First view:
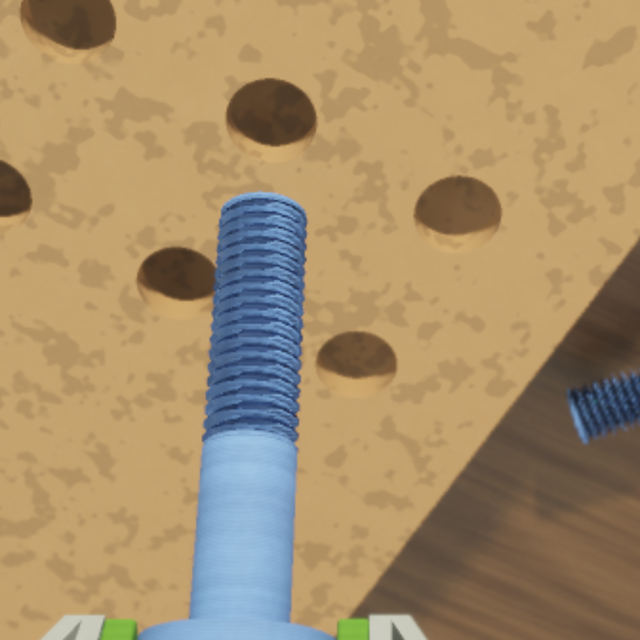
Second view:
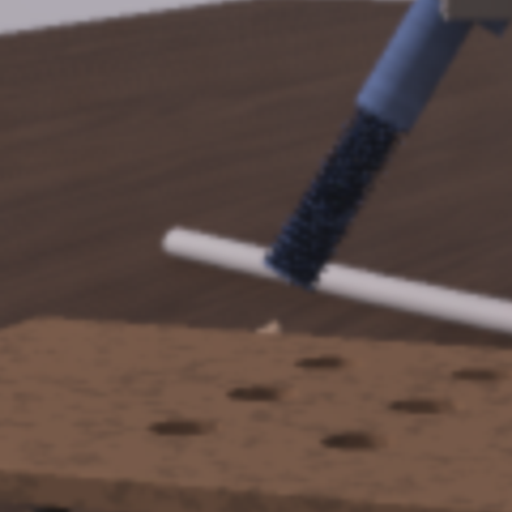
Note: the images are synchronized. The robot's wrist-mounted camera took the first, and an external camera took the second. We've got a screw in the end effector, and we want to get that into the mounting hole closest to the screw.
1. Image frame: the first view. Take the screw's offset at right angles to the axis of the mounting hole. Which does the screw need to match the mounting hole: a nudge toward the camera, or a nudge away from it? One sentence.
It needs a nudge toward the camera.

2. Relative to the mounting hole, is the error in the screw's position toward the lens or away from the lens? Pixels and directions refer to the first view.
Away from the lens

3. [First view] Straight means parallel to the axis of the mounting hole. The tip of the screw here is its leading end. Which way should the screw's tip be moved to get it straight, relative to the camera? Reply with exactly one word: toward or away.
away

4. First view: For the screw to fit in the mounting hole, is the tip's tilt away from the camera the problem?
No

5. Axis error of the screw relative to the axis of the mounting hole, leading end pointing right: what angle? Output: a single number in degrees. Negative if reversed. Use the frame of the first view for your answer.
-4

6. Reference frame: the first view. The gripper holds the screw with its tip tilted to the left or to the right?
The tip is tilted to the left.
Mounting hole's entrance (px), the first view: (271, 121)
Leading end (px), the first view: (263, 213)
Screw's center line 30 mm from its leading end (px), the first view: (244, 538)
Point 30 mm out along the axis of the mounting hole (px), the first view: (247, 279)
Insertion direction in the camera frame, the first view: [0.00, -0.52, 0.85]
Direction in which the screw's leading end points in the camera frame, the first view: [0.01, -0.88, 0.47]
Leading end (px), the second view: (287, 277)
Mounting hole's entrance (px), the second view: (262, 393)
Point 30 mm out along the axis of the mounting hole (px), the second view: (267, 144)
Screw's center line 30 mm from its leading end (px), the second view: (414, 63)
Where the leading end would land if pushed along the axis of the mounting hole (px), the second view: (284, 393)
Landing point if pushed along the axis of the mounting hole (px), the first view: (273, 146)

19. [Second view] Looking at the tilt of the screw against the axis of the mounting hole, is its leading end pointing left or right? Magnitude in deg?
Left, 30 degrees
